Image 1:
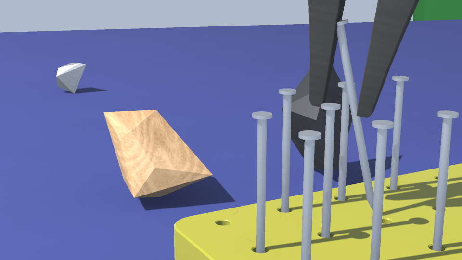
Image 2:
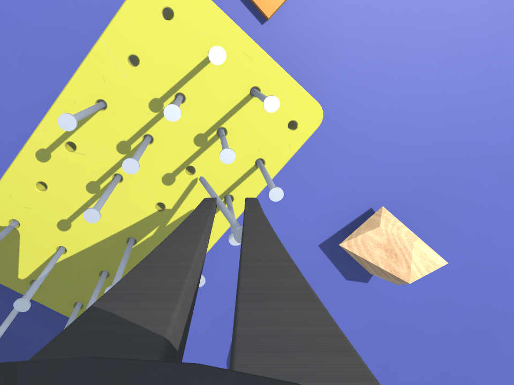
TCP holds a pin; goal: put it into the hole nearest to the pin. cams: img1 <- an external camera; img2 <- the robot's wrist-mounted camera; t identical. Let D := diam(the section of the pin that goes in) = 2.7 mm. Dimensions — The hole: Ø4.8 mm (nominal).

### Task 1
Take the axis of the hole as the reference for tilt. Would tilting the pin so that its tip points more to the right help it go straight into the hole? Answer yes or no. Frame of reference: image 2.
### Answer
yes
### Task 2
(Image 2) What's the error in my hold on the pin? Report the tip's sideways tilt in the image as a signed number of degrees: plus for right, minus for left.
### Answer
-13°
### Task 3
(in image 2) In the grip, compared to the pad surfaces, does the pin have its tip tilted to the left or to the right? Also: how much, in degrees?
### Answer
left, 21 degrees
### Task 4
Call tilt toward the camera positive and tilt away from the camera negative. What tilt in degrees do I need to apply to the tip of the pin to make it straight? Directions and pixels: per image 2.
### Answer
+2°
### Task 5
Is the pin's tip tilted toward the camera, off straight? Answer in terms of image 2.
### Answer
No.
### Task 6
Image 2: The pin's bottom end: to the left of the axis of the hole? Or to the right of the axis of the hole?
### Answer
right
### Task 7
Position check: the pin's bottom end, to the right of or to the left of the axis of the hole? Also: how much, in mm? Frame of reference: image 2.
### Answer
right, 4.9 mm
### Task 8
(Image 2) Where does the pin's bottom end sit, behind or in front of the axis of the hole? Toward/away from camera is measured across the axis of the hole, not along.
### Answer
behind
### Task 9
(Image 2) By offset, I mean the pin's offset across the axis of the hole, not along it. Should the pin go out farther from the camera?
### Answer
No
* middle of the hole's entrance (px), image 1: (385, 220)
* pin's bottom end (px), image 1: (372, 210)
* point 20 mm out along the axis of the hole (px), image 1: (388, 163)
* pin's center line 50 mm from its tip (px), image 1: (346, 64)
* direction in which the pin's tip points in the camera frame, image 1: [0.20, 0.96, 0.18]
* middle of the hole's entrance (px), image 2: (190, 170)
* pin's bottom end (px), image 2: (200, 176)
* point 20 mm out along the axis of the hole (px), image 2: (188, 184)
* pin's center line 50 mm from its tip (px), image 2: (230, 218)
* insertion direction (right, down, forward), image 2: [-0.14, -0.36, 0.92]
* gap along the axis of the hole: 2.3 mm
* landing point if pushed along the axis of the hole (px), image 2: (200, 175)
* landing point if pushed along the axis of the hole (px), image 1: (372, 216)
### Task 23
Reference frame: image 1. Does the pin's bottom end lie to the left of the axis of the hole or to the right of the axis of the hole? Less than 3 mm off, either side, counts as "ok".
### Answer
left
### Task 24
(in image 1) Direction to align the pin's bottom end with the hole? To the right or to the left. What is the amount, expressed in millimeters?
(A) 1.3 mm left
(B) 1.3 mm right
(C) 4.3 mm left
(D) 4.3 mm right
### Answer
D
